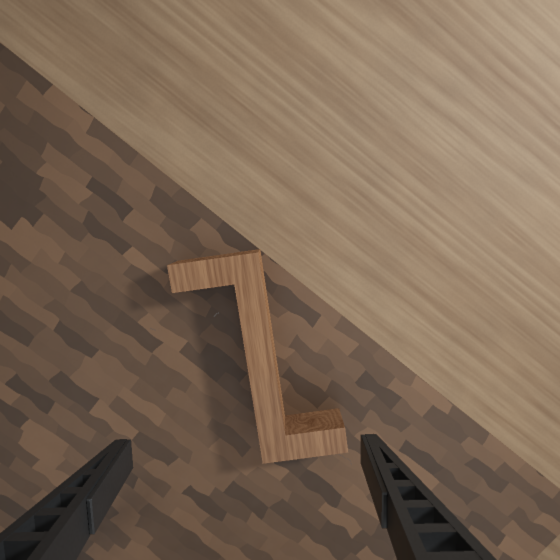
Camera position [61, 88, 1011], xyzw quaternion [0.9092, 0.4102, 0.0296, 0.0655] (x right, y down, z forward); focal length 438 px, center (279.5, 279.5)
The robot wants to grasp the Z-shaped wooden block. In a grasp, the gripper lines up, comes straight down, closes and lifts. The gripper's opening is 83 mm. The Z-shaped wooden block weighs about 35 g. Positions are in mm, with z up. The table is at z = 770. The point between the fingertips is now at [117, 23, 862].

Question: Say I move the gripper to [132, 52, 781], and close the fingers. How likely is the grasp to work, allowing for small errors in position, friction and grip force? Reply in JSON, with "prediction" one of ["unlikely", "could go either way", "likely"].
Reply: {"prediction": "likely"}

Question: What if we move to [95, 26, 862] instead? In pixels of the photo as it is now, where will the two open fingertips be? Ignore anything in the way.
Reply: [95, 407] and [326, 402]

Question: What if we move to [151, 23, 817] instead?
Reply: [214, 454] and [389, 450]

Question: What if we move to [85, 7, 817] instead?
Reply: [92, 375] and [272, 371]

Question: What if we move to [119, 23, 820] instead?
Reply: [166, 407] and [346, 403]

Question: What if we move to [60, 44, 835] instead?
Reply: [92, 289] and [296, 285]

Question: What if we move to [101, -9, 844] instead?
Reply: [63, 452] and [266, 447]
